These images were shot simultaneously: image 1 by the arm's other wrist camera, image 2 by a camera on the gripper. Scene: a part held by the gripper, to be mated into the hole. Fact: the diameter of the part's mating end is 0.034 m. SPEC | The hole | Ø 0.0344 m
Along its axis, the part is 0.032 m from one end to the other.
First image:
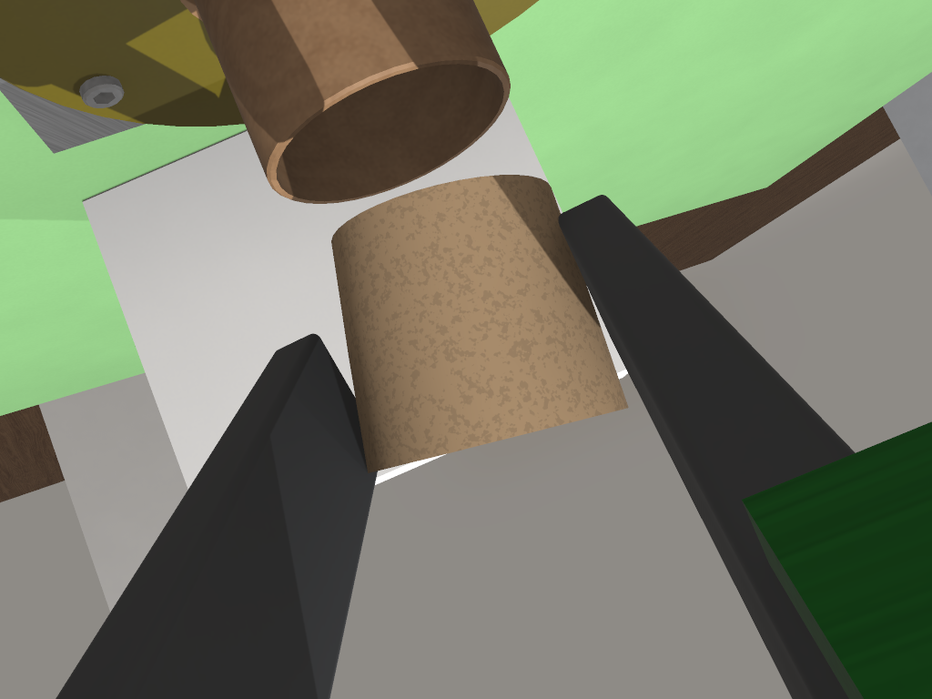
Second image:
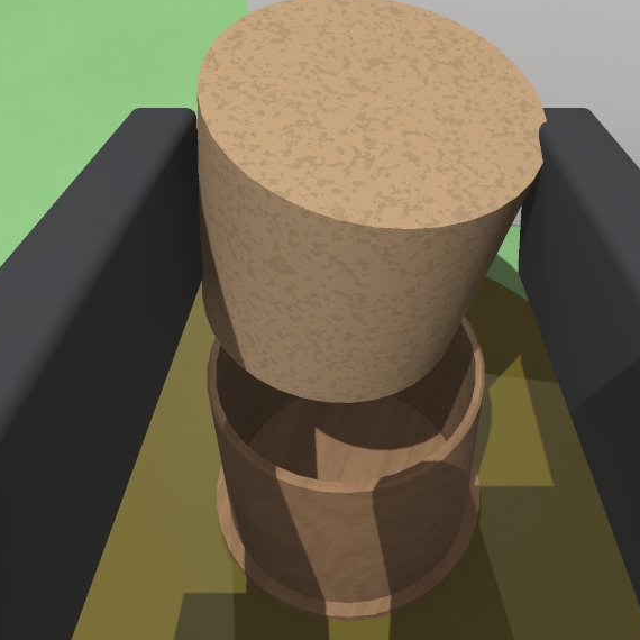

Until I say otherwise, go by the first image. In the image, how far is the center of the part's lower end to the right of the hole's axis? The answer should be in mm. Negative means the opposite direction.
1.8

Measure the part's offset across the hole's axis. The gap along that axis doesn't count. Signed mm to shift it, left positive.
1.8 mm

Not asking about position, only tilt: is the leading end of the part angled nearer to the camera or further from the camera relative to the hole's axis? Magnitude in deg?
nearer, 2°

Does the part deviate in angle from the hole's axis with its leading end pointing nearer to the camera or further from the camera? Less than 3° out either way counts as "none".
none

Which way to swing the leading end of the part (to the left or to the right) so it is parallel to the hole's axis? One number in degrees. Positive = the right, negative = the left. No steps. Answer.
-9

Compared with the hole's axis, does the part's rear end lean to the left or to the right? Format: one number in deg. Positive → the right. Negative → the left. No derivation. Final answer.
-9

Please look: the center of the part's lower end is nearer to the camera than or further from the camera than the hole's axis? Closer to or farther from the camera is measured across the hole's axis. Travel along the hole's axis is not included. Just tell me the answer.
further

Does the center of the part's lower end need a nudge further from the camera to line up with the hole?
no
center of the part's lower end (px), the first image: (442, 219)
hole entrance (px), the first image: (392, 139)
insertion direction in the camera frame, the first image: [-0.39, -0.91, 0.15]
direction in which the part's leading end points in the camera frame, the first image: [-0.24, -0.96, 0.11]
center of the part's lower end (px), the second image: (330, 294)
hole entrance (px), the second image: (345, 364)
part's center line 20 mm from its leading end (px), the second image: (357, 179)
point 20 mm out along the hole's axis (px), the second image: (344, 266)
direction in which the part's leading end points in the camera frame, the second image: [-0.17, 0.69, 0.71]
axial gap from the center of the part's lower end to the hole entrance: 13.4 mm
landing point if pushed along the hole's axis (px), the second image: (333, 357)
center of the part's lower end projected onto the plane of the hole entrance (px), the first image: (405, 136)

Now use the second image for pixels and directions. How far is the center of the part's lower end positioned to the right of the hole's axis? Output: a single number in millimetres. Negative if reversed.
-1.7

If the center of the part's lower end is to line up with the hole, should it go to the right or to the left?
right

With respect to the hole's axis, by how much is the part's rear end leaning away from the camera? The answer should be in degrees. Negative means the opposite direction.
0
